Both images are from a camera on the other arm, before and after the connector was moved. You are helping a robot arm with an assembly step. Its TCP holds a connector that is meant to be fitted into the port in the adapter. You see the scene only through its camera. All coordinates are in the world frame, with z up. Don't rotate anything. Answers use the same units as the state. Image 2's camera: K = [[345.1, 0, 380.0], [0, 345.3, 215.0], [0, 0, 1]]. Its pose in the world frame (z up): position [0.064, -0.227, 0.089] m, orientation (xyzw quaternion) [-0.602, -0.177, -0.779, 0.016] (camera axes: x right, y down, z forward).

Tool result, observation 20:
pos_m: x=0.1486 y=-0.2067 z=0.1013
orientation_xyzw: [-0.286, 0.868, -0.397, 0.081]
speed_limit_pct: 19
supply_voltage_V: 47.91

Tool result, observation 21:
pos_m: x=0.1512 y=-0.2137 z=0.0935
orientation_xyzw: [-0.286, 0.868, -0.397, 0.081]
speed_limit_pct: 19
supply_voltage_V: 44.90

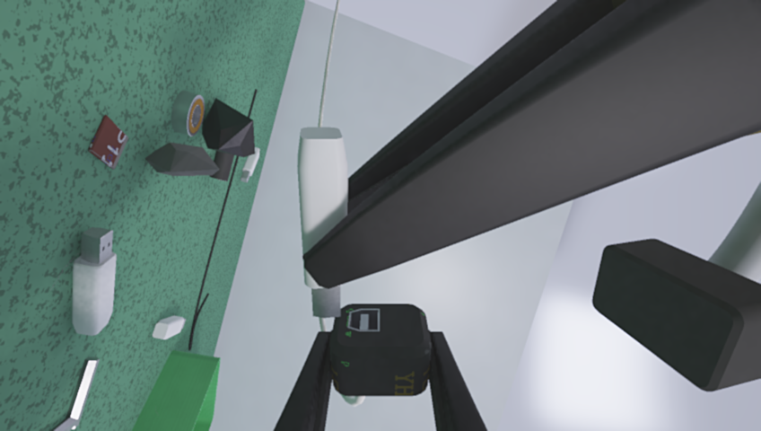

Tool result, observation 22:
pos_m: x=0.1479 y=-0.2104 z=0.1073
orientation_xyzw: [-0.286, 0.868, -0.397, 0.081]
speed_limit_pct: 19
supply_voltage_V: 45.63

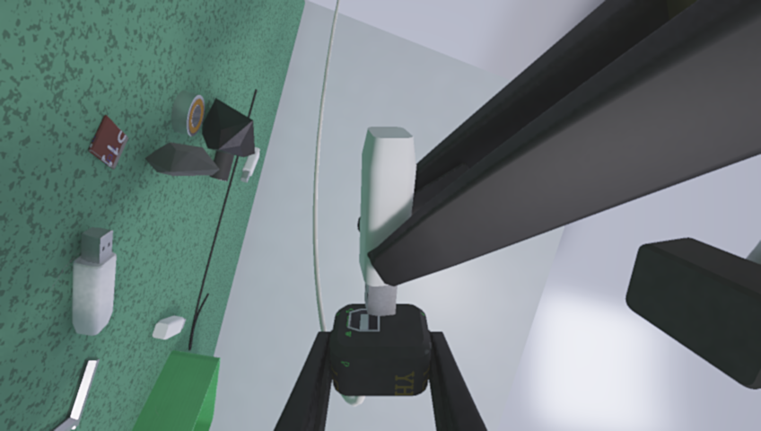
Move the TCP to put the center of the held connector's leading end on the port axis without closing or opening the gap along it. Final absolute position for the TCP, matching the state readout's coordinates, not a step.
x=0.1502 y=-0.2102 z=0.1034
